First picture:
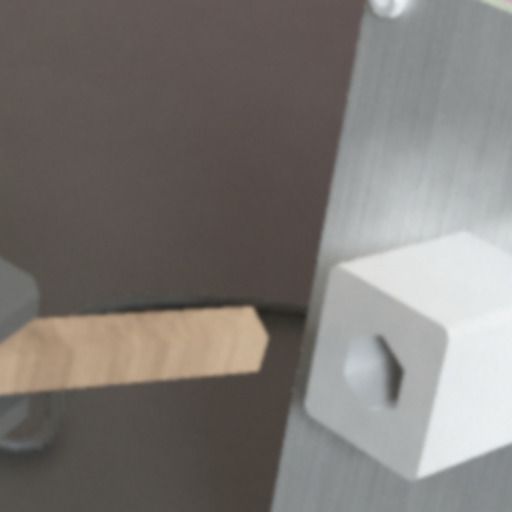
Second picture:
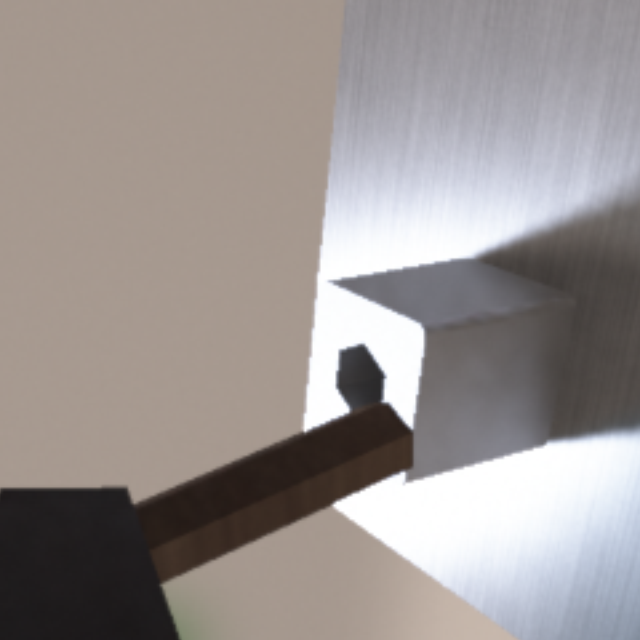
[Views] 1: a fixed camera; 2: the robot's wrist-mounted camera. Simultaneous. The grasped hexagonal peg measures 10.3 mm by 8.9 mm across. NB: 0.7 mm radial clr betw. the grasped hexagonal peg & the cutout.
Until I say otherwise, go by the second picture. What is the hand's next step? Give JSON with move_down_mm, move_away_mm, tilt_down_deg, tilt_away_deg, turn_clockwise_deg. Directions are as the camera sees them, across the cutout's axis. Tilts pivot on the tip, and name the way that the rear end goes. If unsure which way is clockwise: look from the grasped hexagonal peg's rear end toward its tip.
{"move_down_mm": -7.9, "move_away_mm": 15.0, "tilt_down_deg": -9, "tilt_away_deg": -4, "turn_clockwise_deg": 0}
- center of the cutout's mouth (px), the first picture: [373, 372]
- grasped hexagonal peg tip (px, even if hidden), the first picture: [245, 340]
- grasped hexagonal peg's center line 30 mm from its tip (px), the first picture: [79, 352]
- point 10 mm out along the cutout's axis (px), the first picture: [322, 389]
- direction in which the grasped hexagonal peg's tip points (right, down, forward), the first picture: [0.71, -0.09, 0.69]
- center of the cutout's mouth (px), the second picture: [359, 381]
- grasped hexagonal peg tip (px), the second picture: [391, 434]
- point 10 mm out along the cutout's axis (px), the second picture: [302, 393]
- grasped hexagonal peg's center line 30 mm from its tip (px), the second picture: [191, 523]
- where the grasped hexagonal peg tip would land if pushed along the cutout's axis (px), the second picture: [444, 421]
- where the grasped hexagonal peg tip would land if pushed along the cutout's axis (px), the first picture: [289, 327]
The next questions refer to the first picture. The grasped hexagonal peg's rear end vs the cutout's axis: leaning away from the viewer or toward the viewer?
toward
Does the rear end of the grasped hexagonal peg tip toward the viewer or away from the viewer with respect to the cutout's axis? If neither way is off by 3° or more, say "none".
toward
